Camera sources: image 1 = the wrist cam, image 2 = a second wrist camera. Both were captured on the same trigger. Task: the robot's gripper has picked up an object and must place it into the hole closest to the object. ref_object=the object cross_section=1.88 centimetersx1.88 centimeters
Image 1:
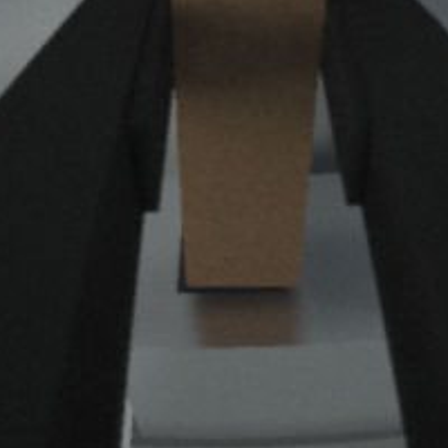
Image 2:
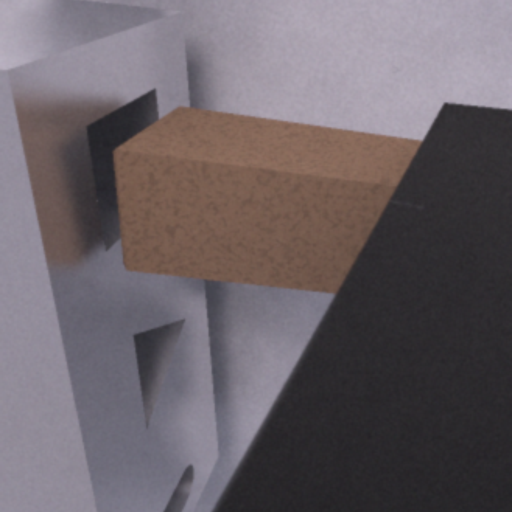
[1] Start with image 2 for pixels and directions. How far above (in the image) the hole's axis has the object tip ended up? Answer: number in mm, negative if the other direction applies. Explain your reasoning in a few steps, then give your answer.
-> Tip at [149, 183], hole at [132, 165]
Gap along the axis ≈ 2.9 mm
Pushed straight in, it lands at [128, 181]
Its miss has a component of 16.3 px down in the image
Scale that way ≈ 6.66 px/mm
Offset = 16.3 / 6.66 = 2.4 mm
Final answer: -2.4

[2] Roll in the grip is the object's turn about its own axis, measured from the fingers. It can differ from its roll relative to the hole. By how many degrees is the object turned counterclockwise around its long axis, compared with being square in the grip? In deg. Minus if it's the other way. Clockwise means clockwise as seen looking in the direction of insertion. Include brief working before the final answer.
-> Across its tip, its midline runs from [145, 129] to [152, 233]
Square in the fingers, that would run from [145, 129] to [152, 233]
So it's rolled about 0°
Final answer: 0

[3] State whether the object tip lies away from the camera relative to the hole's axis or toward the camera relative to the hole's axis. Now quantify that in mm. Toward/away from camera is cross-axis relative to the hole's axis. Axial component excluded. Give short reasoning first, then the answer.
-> Image 2: tip at [149, 183], hole at [132, 165]
Image 1: tip at [241, 248], hole at [231, 253]
Let g be the gap along the axis, d the offset away from image 2's camera, and s the offset downward in image 2
s ≈ 2.4 mm
In image 2 it looks 2.4 mm out along the axis: 0.9 g + 0.44 d - 0.01 s = 2.4
In image 1 it looks 1.9 mm across the axis (right is positive): 0.49 d + 0.87 s = 1.9
Solving: g = 2.9 mm, d = -0.4 mm
Final answer: toward, 0.4 mm

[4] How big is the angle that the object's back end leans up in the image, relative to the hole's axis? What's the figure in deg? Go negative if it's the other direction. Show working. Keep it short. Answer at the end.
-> Tip at [149, 183]
30 mm back along its center line: [351, 208]
If it were straight, that would be at [352, 201]
The difference has a component of 8.0 px down in the image
At about 6.44 px/mm, that's 8.0 / 6.44 = 1.2 mm
Its back end leans asin(1.2 / 30) = 2° that way, so its tip points up in the image
Final answer: -2

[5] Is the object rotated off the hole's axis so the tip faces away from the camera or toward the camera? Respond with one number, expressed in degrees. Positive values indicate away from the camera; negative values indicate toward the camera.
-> -1
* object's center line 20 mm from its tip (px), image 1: [243, 167]
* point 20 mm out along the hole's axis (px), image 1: [225, 174]
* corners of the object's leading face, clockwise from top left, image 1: [194, 214], [287, 214], [293, 285], [191, 285]
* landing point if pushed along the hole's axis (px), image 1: [242, 259]

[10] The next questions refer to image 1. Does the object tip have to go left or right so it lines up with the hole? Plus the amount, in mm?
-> left, 1.9 mm

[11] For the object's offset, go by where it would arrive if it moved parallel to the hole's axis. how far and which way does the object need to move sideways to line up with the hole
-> 1.9 mm left
